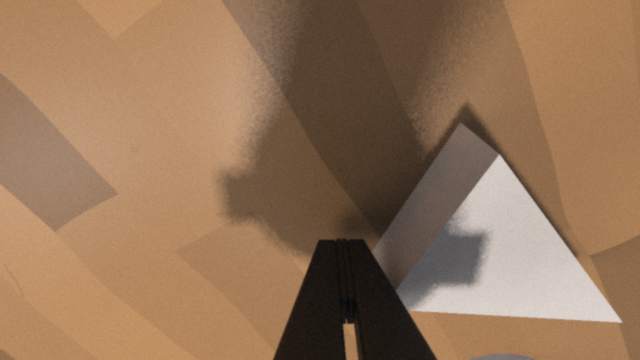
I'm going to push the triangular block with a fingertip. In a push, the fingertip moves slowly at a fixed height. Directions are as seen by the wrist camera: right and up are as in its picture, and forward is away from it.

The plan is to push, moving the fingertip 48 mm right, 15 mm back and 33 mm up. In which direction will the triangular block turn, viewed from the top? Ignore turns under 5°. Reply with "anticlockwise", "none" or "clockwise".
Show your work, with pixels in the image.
The push goes from (340, 249) to (478, 165).
In the image, it goes mostly right.
The center of mass is at (483, 242). Projected to the push's height, it's at (476, 233).
The push's line passes above the center of mass.
Pushing right, above the center of mass, turns it clockwise.
Answer: clockwise

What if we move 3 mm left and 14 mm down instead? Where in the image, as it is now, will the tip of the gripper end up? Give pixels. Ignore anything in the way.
(334, 284)
